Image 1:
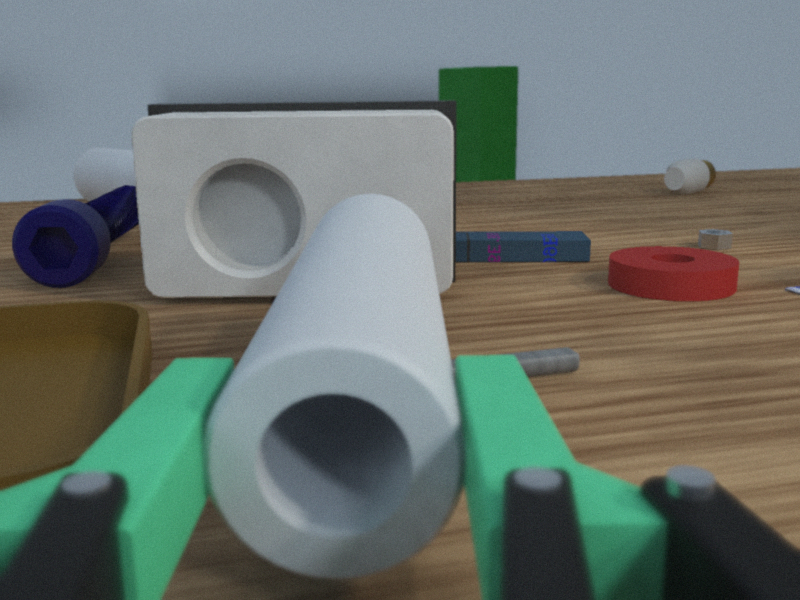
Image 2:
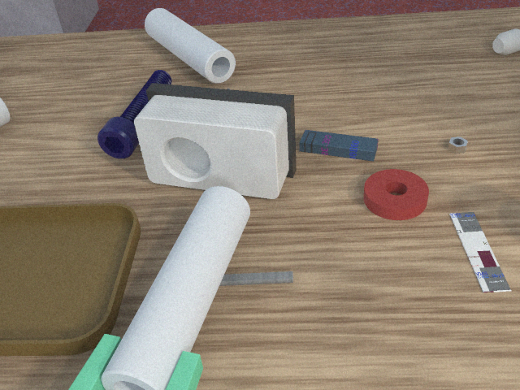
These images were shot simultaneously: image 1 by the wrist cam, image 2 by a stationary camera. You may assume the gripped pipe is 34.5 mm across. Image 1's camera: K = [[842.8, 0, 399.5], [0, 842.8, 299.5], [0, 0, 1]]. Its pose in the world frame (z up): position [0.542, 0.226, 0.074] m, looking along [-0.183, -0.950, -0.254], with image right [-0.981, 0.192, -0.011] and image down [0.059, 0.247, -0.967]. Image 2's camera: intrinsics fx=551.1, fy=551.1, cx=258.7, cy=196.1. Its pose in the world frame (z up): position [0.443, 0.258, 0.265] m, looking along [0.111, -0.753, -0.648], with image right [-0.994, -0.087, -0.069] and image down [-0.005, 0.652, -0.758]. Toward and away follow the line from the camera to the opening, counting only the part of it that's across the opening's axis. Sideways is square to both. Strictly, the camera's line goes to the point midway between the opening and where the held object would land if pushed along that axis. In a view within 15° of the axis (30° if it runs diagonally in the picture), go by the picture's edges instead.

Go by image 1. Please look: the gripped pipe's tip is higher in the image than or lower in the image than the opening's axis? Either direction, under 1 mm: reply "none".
lower
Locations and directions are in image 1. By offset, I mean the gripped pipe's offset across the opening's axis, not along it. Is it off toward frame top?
No
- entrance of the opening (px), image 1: (245, 219)
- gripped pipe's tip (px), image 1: (370, 253)
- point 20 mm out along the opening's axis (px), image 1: (234, 229)
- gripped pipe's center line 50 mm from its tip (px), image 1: (363, 297)
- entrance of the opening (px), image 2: (185, 160)
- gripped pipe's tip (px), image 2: (225, 206)
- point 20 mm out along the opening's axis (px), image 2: (175, 177)
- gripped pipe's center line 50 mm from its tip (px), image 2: (198, 261)
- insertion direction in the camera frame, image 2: [0.28, -0.64, 0.72]
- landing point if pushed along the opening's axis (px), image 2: (242, 172)
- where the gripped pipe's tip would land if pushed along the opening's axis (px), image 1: (374, 230)
